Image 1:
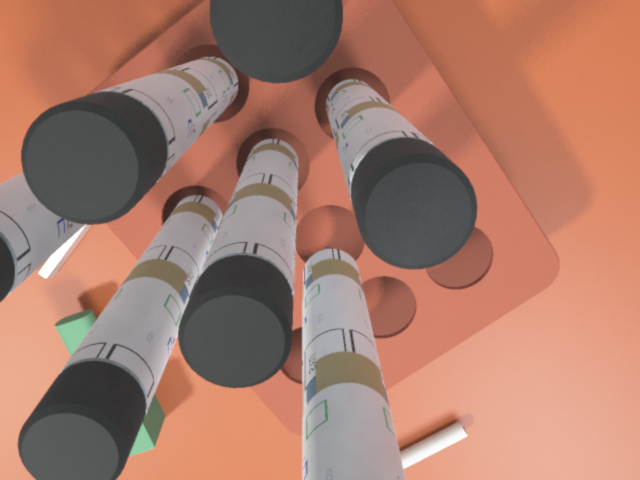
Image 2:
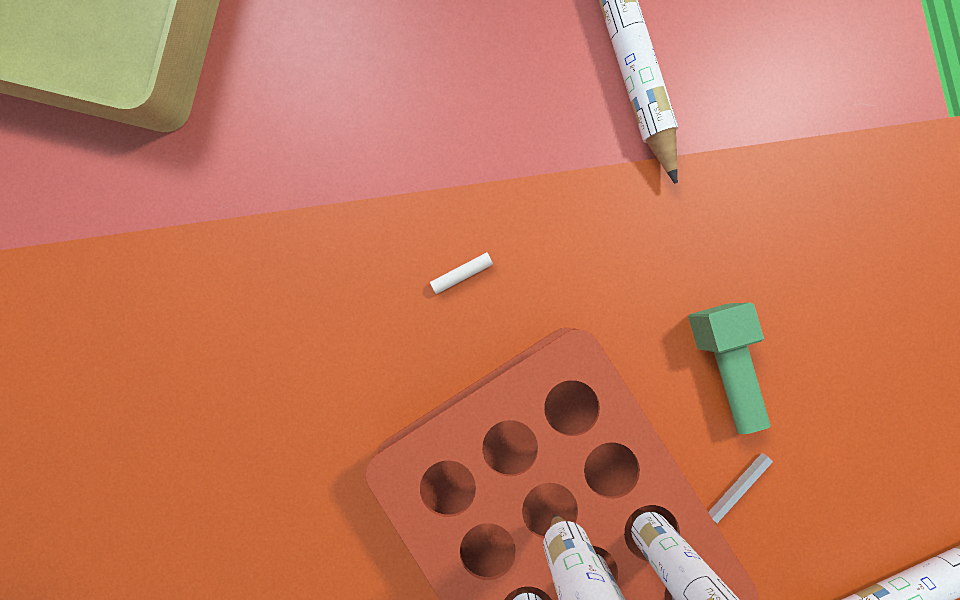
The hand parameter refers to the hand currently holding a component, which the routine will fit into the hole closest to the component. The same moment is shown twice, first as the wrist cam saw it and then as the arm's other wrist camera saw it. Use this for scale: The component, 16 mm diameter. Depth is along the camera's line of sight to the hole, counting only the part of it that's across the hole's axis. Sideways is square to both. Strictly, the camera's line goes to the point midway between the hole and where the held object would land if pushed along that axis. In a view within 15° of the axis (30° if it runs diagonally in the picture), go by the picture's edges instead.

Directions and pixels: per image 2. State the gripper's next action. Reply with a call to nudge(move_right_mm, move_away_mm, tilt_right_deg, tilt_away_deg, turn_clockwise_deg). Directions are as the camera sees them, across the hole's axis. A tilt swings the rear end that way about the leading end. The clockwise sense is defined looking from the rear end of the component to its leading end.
nudge(-1.1, 0.3, 0, 0, 0)

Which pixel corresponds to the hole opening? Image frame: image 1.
(329, 239)

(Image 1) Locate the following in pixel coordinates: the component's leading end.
(327, 248)

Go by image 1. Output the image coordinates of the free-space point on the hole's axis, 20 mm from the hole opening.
(332, 260)

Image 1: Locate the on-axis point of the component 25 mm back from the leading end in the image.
(331, 277)

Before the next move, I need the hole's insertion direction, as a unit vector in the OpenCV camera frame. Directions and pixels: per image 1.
[-0.02, -0.32, 0.95]

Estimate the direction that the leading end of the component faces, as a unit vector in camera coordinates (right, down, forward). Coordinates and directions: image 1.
[-0.02, -0.32, 0.95]

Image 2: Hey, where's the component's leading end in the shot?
(555, 516)

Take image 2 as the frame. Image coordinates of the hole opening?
(550, 510)

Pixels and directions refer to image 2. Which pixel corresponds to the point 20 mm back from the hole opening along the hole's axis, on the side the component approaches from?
(558, 532)

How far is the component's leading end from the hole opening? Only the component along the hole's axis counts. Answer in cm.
0.69 cm

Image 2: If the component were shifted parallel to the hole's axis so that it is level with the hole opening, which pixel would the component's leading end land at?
(552, 509)

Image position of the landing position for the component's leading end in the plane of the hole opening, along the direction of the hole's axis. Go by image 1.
(327, 241)
